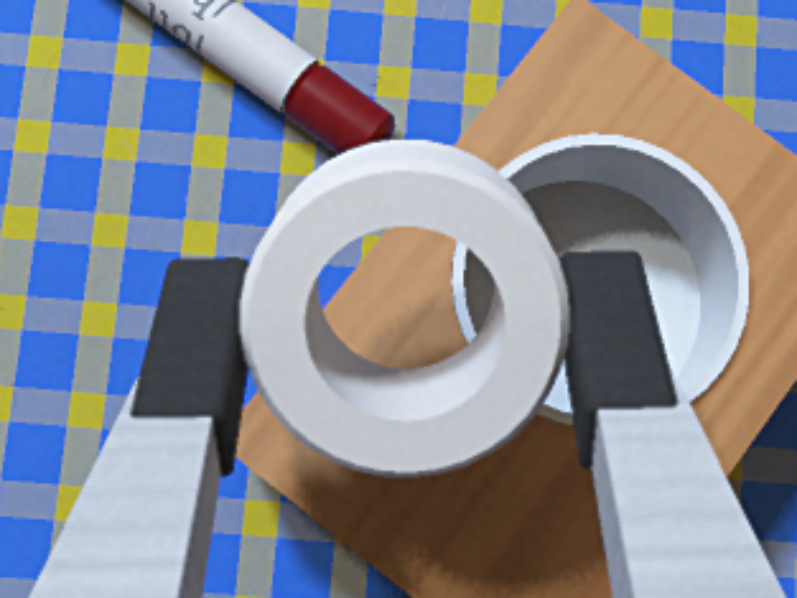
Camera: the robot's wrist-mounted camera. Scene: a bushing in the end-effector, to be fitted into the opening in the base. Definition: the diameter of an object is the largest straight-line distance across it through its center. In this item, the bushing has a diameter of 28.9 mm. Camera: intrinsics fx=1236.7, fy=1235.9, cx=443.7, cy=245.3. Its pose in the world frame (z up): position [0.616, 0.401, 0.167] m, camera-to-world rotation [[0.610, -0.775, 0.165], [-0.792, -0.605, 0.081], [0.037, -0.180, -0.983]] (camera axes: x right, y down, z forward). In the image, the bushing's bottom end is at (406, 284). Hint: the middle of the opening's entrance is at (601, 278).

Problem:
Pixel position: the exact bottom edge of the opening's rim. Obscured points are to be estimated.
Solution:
(604, 417)

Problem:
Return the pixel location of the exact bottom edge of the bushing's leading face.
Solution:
(406, 422)

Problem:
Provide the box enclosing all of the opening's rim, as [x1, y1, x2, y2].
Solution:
[463, 144, 738, 417]

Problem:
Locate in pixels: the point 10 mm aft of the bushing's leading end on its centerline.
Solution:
(405, 309)

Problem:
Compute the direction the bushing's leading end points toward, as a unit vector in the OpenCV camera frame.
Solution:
[-0.02, -0.20, 0.98]

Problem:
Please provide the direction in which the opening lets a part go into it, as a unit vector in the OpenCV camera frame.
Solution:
[-0.04, 0.18, 0.98]

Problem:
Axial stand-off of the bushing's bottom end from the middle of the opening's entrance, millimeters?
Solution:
Hard to tell when looking along the axis: about 9 to 25 mm. A look from the side would help.

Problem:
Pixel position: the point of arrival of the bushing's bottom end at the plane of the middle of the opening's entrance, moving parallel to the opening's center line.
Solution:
(405, 310)

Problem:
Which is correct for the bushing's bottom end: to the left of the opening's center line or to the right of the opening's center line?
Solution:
left

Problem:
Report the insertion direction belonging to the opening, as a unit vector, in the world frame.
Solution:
[0.00, 0.00, -1.00]

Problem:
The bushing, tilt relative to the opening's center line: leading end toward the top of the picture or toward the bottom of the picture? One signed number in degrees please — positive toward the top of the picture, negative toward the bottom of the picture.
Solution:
22

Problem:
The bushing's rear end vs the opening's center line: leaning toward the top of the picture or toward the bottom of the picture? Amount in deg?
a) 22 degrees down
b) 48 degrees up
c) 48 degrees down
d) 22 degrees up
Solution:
a

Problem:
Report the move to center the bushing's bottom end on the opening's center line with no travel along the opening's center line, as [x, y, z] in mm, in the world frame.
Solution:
[17.0, -15.8, 0.0]

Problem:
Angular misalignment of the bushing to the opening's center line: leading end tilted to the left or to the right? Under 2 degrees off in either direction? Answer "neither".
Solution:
neither

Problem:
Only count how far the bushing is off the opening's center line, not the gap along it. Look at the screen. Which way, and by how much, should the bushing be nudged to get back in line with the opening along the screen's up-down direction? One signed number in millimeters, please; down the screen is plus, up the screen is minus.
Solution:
-3.9 mm

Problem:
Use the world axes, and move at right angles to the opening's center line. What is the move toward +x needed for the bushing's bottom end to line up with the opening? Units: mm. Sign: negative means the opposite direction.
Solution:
17.0
